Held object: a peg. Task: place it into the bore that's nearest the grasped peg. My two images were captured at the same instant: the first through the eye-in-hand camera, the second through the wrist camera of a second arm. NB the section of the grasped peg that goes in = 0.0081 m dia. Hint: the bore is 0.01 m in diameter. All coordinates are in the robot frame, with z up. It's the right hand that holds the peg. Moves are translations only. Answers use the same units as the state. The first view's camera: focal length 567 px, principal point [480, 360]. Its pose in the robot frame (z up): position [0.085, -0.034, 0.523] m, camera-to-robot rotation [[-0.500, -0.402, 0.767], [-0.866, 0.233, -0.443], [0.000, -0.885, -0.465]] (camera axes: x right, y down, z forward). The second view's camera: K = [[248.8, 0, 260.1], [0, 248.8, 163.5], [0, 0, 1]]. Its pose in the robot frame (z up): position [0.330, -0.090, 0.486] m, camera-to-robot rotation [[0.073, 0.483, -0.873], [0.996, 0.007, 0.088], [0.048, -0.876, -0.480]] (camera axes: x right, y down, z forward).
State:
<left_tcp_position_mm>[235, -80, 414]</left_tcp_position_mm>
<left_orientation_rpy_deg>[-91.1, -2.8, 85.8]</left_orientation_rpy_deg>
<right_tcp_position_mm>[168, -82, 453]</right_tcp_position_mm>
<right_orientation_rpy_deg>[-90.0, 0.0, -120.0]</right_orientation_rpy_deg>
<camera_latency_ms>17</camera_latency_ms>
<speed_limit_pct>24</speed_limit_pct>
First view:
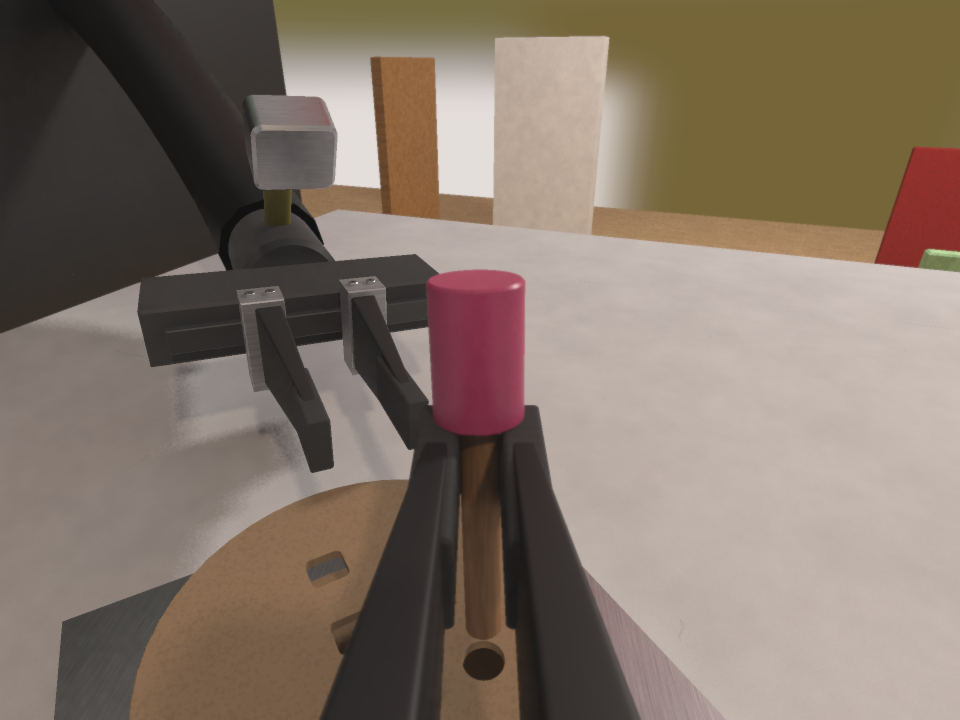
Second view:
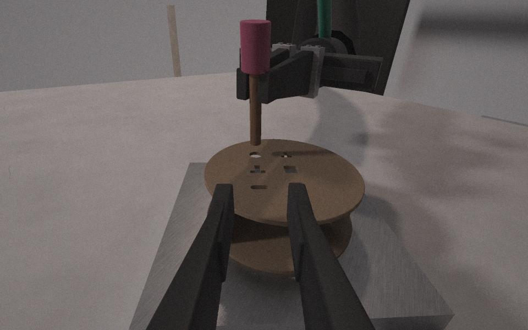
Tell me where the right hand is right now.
[168, -82, 453]
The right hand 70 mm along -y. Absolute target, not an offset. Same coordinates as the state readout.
[168, -152, 453]
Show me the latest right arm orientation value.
[-90.0, 0.0, -120.0]
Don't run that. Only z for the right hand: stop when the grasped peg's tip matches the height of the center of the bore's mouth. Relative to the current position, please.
[0, 0, -10]
